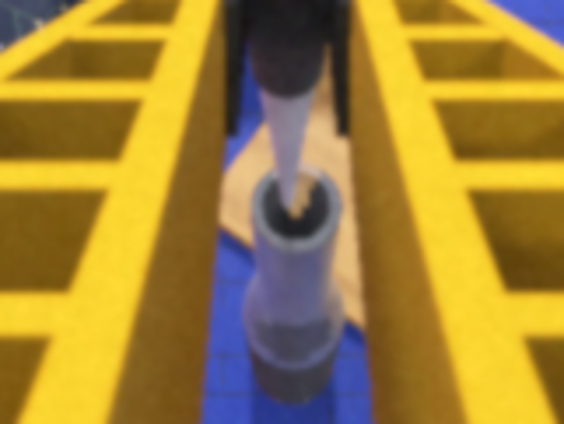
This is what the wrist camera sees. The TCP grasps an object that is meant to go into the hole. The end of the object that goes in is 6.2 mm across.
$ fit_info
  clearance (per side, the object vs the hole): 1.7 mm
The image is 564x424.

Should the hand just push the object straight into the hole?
Yes. It's lined up and straight, so guide it straight in.
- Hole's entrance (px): (296, 205)
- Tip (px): (287, 203)
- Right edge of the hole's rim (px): (331, 205)
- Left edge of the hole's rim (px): (261, 205)
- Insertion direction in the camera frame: [0.00, 0.45, 0.90]
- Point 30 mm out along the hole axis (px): (297, 137)

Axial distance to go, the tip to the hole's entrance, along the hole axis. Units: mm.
Can't tell exactly from nearly end-on: roughly 0 to 10 mm. A side view would settle it.
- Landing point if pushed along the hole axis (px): (287, 206)
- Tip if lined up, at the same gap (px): (296, 202)
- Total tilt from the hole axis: 0 deg
